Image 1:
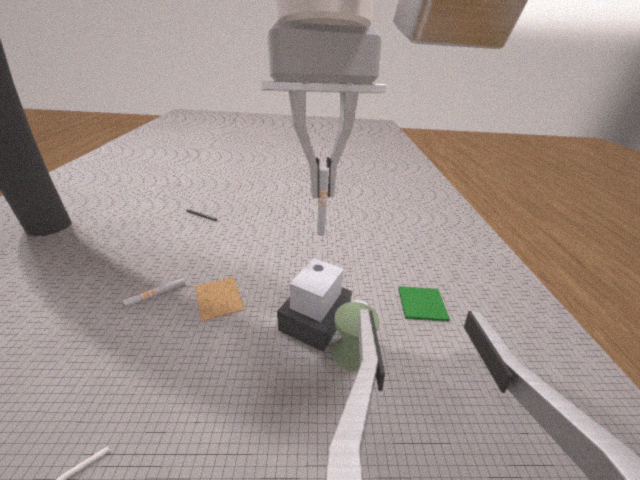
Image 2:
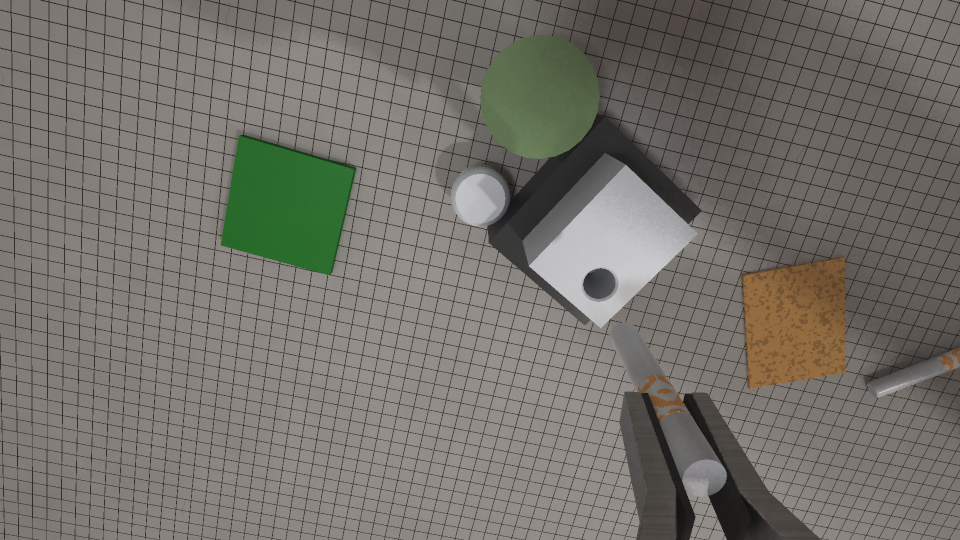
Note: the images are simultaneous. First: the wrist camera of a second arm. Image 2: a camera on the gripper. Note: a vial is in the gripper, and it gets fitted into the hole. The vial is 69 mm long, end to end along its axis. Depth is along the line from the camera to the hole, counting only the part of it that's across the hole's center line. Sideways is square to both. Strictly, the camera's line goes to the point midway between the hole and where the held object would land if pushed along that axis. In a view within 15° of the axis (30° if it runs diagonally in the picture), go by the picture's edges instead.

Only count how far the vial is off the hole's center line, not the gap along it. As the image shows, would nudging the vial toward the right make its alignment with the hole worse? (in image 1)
Yes
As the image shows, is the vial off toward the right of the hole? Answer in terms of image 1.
Yes
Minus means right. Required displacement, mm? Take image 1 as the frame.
0.7 mm
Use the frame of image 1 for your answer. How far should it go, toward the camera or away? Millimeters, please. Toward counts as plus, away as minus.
+1.5 mm
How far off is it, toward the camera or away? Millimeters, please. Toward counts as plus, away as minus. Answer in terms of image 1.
-1.5 mm
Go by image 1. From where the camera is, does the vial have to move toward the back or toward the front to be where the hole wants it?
front
